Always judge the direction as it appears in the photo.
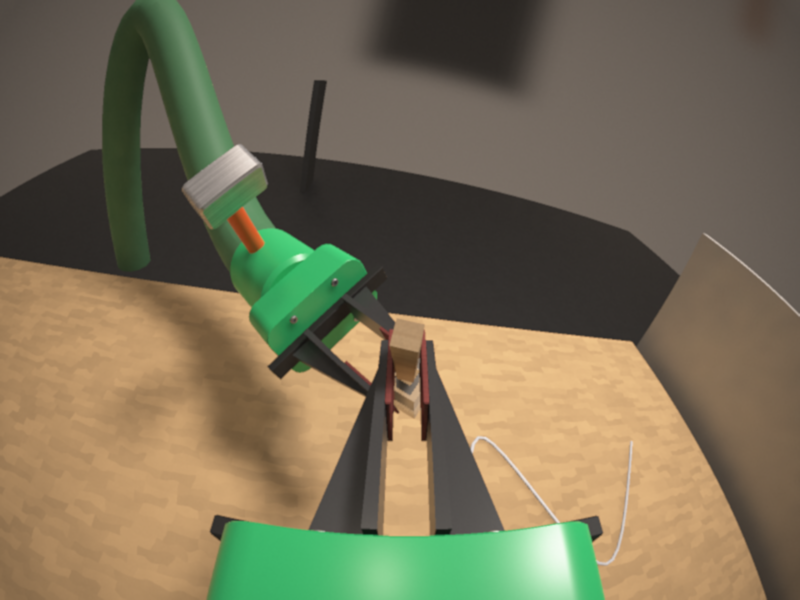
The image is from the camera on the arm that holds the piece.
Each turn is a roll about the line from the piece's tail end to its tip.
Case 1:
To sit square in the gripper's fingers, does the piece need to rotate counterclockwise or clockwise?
counterclockwise
